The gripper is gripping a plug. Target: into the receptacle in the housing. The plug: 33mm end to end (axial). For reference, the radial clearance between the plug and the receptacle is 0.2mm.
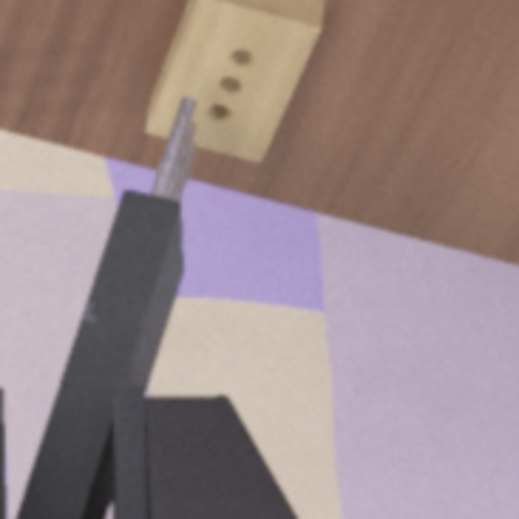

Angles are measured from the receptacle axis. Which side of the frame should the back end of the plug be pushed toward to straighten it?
Right
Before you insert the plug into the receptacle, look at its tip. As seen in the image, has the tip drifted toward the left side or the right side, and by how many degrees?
The right side, 8.2 degrees
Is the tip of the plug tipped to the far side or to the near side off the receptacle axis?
near side
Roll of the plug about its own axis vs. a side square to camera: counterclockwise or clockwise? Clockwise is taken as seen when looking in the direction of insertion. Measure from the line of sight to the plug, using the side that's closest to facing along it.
counterclockwise
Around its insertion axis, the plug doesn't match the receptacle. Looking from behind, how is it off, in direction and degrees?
Counter-clockwise by 13.9°
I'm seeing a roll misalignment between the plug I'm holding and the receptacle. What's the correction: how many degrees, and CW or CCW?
13.9° CW
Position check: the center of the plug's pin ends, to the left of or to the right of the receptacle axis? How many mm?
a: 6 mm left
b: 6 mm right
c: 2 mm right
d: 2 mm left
d
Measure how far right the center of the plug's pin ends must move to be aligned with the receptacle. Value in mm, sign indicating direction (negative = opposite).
2
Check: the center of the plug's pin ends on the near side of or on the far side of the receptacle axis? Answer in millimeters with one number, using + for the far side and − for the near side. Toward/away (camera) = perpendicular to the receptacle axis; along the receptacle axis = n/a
2
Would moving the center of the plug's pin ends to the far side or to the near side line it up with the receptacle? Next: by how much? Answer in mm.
near side, 2 mm
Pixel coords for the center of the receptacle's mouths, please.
(230, 86)
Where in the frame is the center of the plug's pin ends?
(189, 123)
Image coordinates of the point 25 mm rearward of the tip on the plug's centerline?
(71, 490)
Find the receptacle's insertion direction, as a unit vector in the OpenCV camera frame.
[0.14, -0.82, 0.55]
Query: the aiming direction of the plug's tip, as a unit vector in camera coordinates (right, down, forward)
[0.29, -0.89, 0.34]
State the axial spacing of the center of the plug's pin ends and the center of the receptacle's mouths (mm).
2 mm
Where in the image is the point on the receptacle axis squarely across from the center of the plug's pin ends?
(226, 107)
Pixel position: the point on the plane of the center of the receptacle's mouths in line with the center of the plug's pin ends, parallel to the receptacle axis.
(192, 102)
